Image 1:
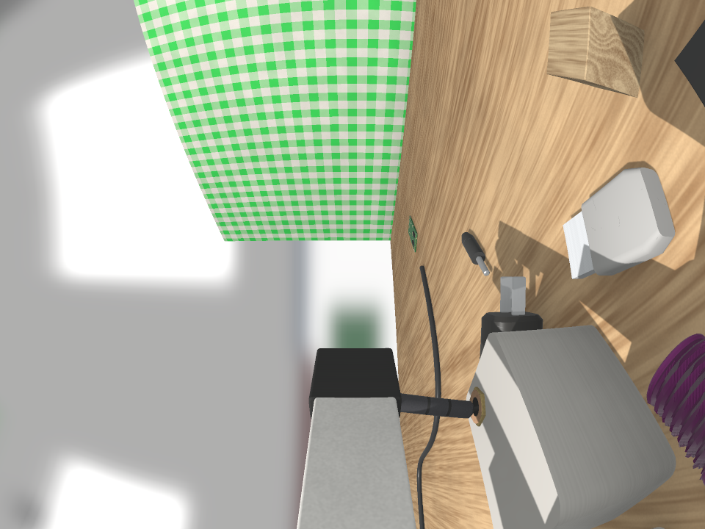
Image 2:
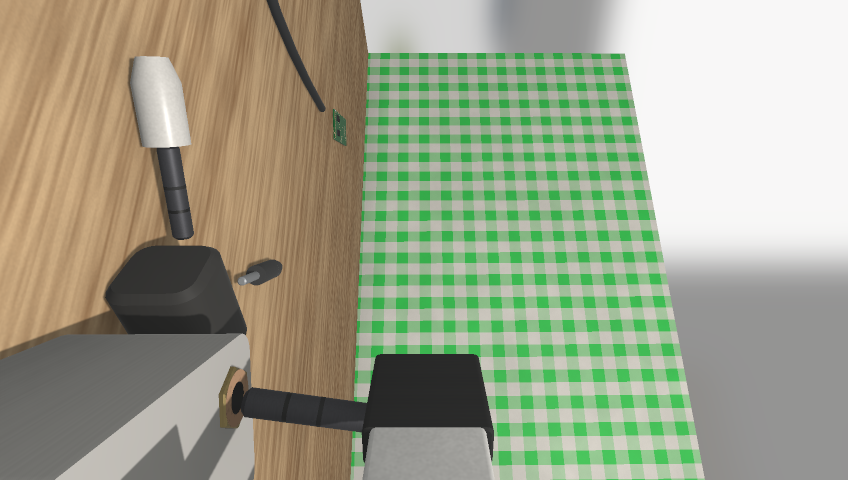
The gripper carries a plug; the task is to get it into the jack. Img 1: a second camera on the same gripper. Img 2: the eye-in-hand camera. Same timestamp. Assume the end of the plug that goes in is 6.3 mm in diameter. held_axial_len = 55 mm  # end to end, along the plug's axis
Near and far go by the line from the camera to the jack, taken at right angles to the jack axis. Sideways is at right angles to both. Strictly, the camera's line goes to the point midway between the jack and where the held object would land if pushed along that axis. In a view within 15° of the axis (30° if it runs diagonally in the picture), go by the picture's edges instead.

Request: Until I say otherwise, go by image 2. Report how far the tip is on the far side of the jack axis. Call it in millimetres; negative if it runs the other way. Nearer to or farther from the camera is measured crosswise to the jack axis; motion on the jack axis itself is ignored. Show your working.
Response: Image 2: tip at (244, 401), jack at (237, 397)
Image 1: tip at (471, 409), jack at (475, 406)
Let g be the gap along the axis, d the offset away from image 2's camera, and s the offset downward in image 2
s ≈ 0.8 mm
In image 2 it looks 1.5 mm out along the axis: 0.93 g + 0.36 d = 1.5
In image 1 it looks 1.0 mm across the axis (down is positive): -0.99 d - 0.15 s = 1.0
Solving: g = 2.1 mm, d = -1.1 mm
Answer: -1.1
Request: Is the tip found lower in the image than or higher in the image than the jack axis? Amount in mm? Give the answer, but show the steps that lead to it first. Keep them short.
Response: Tip at (244, 401), jack at (237, 397)
Gap along the axis ≈ 2.0 mm
Pushed straight in, it lands at (235, 401)
Its miss has a component of 3.9 px down in the image
Scale that way ≈ 4.78 px/mm
Offset = 3.9 / 4.78 = 0.8 mm
Answer: 0.8 mm lower
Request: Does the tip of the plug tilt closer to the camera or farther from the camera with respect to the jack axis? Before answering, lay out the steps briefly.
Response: If it were straight, the plug would be seen about 70° from end-on
It's seen about 78° from end-on
Its back end leans 78 - 70 = 8° farther from the camera, so its tip points closer to the camera
Answer: Closer
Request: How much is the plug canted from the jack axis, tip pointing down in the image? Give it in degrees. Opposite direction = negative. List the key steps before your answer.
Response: Tip at (244, 401)
20 mm back along its center line: (334, 413)
If it were straight, that would be at (334, 400)
The difference has a component of 12.9 px down in the image
At about 4.76 px/mm, that's 12.9 / 4.76 = 2.7 mm
Its back end leans asin(2.7 / 20) = 8° that way, so its tip points up in the image
Answer: -8
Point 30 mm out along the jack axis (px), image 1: (391, 411)
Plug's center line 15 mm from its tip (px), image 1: (431, 406)
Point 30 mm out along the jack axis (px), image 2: (370, 396)
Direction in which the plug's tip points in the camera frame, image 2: [-0.98, -0.17, -0.10]
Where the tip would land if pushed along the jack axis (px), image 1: (476, 409)
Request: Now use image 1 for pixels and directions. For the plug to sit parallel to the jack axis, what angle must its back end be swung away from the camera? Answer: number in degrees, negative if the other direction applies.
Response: +7
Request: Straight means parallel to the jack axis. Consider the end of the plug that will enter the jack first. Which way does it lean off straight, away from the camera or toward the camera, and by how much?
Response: Away from the camera, 7°
